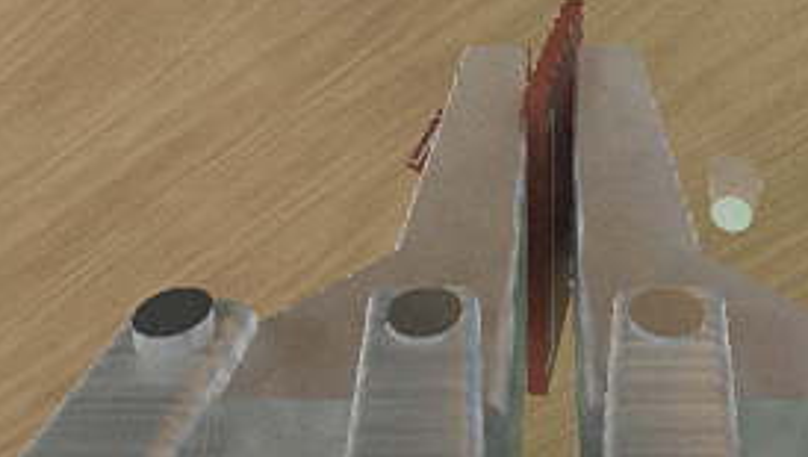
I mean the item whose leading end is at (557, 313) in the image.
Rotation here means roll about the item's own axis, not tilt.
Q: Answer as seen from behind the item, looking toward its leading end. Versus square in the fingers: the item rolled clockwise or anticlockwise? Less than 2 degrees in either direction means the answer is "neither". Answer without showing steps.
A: Clockwise

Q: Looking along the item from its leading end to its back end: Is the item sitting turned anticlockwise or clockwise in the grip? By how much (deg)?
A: Anticlockwise, 9 degrees

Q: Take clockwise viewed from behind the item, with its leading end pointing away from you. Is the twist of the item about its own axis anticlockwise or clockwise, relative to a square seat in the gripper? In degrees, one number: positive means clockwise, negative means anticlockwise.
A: 9
